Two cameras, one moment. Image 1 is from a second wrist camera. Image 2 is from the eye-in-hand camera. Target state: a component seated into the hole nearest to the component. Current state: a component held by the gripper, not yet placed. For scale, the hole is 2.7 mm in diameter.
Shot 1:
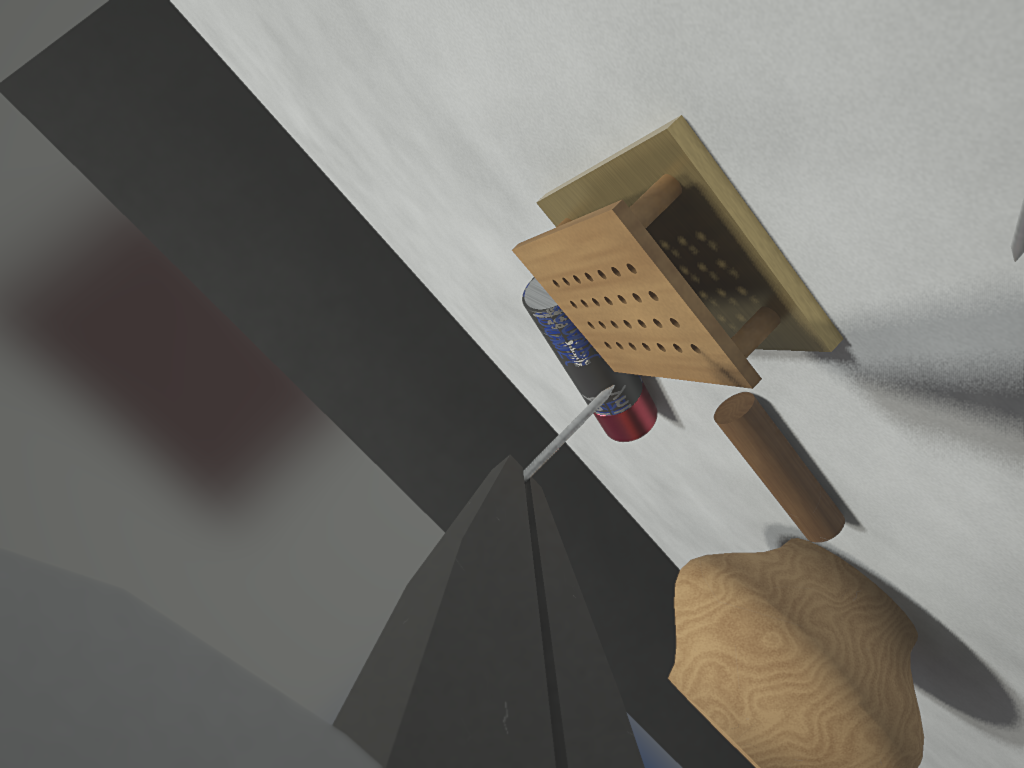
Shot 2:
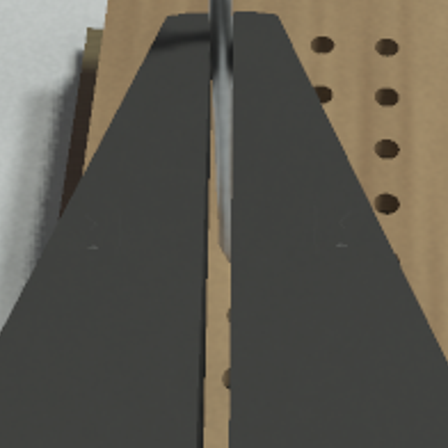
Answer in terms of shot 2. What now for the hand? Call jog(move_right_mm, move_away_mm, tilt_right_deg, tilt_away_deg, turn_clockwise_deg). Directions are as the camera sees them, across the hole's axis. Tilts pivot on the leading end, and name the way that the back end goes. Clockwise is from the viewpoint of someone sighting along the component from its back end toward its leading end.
jog(0.2, -0.2, 0, 0, 0)
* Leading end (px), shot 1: (614, 385)
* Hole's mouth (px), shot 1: (674, 322)
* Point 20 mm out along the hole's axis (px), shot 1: (607, 391)
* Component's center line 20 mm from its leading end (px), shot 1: (544, 456)
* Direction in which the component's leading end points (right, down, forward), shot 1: [0.70, -0.69, 0.16]
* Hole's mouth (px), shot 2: (235, 378)
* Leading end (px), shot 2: (229, 261)
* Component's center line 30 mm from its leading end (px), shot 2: (221, 37)
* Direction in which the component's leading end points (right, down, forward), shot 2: [0.04, 0.78, 0.62]
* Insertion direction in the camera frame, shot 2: [0.04, 0.78, 0.62]
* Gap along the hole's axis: 18 mm
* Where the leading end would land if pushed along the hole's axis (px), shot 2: (233, 377)
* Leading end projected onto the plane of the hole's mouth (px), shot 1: (675, 323)

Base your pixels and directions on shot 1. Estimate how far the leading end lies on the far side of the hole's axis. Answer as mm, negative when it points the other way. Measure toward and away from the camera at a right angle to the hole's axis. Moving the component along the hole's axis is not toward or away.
0
